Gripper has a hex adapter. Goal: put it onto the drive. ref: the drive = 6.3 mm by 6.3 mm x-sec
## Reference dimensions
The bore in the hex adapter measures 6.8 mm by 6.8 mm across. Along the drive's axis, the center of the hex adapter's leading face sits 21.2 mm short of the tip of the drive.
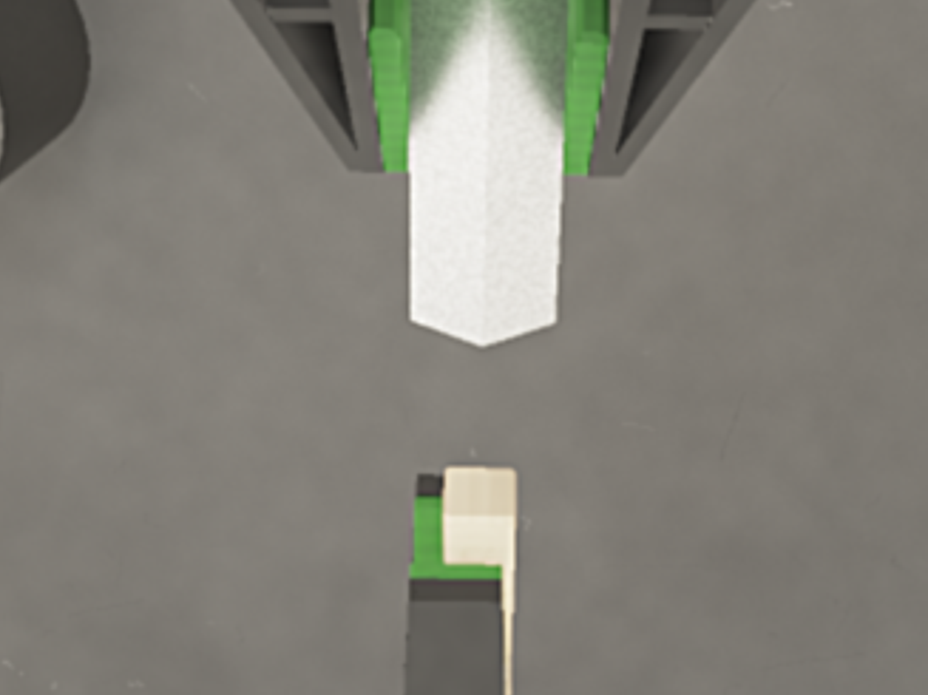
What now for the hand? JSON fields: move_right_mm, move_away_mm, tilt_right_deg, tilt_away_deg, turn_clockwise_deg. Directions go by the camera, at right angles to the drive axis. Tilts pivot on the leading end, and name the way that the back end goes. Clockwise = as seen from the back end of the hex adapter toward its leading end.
{"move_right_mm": 0.0, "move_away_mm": 0.0, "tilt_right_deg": 0, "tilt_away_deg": 0, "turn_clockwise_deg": 0}
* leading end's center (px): [483, 299]
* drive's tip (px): [479, 491]
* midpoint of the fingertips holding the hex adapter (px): [486, 127]
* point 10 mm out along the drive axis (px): [481, 405]
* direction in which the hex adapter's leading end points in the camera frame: [-0.02, 0.86, 0.51]
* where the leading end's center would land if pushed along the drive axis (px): [479, 491]
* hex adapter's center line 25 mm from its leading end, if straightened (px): [488, 32]
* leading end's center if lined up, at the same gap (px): [483, 299]
